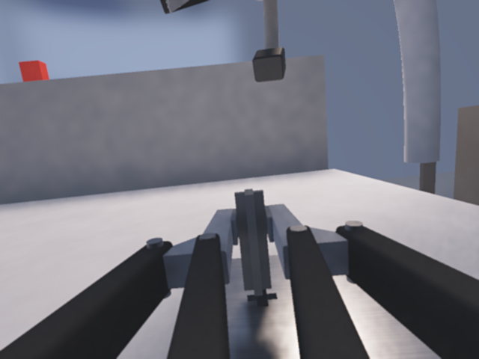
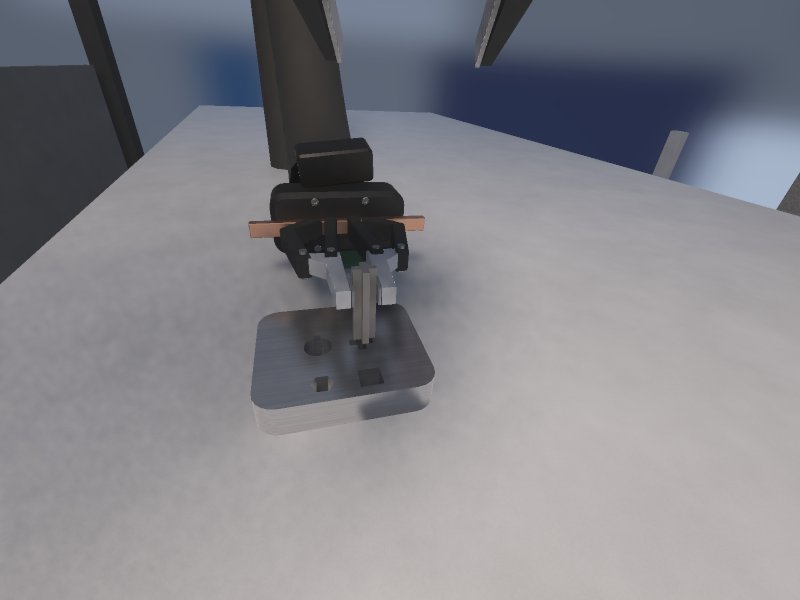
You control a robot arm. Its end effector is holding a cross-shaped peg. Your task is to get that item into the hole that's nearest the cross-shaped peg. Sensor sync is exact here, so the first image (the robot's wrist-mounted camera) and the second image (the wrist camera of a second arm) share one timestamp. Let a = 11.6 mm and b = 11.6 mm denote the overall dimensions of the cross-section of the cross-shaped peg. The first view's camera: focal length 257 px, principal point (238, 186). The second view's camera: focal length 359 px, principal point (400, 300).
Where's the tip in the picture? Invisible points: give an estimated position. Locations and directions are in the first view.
(257, 287)
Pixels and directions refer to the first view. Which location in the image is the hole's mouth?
(262, 297)
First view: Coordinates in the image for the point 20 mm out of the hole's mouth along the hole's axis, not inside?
(258, 253)
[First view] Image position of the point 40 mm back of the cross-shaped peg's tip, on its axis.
(249, 196)
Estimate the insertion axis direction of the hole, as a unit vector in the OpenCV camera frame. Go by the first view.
[0.10, 0.98, 0.18]
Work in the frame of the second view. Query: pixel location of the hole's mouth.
(360, 341)
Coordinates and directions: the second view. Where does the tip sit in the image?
(363, 336)
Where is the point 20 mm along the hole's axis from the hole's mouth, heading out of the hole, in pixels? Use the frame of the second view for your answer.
(360, 311)
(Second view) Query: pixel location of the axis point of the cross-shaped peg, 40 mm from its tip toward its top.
(364, 271)
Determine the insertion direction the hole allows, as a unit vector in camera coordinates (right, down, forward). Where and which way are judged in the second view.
[-0.06, 0.84, 0.54]
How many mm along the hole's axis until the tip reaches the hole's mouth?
4.0 mm
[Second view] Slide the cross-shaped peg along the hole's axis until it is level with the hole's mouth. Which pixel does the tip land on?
(363, 342)
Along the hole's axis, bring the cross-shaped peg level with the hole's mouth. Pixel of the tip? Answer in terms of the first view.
(258, 295)
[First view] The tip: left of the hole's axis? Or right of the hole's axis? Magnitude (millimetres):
Left, 1.4 mm
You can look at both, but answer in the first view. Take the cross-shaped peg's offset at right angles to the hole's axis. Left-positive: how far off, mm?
1.4 mm
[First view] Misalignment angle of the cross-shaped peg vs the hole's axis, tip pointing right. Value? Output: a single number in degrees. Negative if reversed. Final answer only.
0
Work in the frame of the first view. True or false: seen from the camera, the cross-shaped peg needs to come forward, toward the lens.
True
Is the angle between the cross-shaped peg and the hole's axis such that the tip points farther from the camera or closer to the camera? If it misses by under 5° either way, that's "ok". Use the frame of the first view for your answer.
ok
